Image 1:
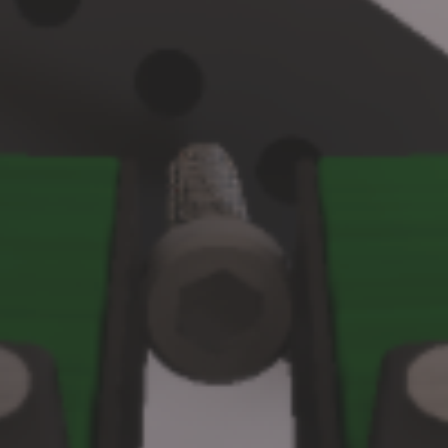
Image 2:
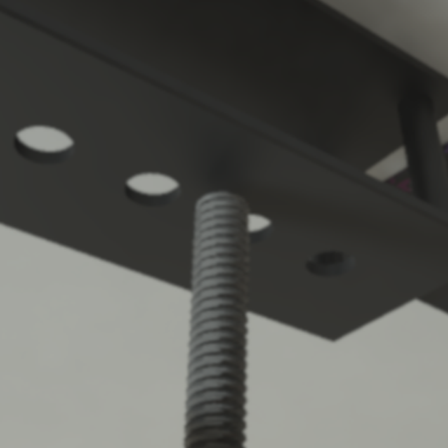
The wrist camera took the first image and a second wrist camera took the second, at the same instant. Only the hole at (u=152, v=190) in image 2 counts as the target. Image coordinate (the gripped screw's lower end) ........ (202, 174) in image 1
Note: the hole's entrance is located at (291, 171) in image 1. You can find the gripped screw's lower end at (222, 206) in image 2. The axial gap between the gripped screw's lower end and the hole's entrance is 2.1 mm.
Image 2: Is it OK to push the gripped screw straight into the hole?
No. Tilt the gripped screw's back end 2° to the right, pivoting on its tip. Move the gripped screw 7.8 mm to the left. Then guide it straight in.
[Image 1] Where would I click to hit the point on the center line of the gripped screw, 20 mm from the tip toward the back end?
(208, 227)
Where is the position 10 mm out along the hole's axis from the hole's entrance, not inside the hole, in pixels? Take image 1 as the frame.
(297, 192)
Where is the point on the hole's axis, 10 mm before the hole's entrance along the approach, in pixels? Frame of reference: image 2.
(148, 268)
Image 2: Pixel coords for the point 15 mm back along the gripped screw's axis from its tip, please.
(218, 328)
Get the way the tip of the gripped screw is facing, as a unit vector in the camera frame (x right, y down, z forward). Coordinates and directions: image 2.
[0.03, -0.80, 0.60]
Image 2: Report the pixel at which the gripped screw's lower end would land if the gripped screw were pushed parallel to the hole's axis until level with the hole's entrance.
(222, 191)
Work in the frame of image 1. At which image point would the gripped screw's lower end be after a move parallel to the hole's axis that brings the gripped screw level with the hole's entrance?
(202, 170)
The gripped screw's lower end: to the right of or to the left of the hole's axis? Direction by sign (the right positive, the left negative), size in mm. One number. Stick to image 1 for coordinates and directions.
-7.8
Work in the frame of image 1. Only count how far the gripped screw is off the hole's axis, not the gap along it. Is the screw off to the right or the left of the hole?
It's off to the left.
